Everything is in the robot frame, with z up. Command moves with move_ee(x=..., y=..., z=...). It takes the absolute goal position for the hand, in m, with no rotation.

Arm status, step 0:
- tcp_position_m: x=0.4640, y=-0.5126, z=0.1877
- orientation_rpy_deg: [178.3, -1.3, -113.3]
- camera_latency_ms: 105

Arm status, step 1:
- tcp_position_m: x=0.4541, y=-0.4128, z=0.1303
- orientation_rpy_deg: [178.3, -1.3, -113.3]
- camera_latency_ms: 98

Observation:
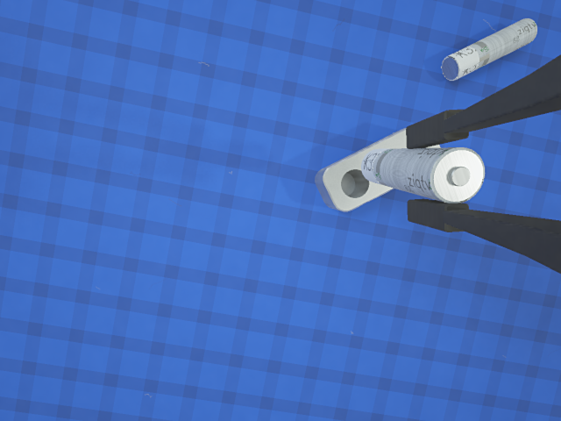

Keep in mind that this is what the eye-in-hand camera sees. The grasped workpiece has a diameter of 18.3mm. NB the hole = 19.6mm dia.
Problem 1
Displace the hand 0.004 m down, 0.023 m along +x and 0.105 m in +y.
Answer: move_ee(x=0.4771, y=-0.3078, z=0.1263)

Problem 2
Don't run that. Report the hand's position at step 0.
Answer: x=0.4640, y=-0.5126, z=0.1877

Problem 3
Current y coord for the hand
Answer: -0.4128
